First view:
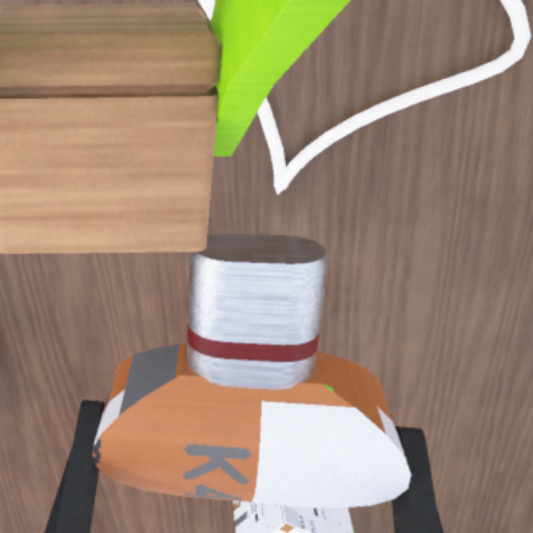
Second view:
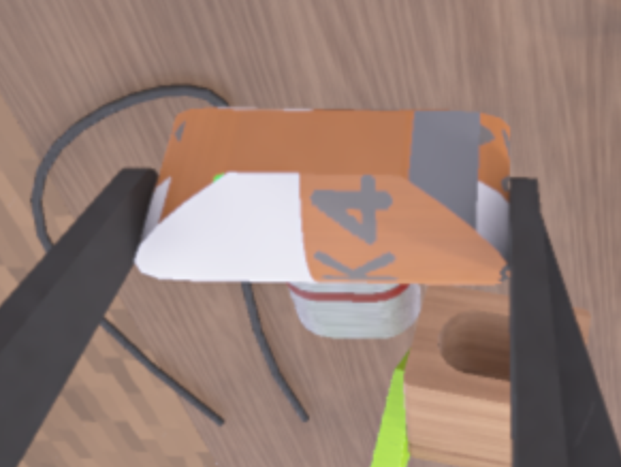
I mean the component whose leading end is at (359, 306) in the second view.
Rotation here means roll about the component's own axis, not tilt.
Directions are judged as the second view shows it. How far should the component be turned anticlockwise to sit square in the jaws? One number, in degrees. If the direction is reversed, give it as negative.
0

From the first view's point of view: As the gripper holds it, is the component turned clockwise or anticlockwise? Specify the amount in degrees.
0 degrees
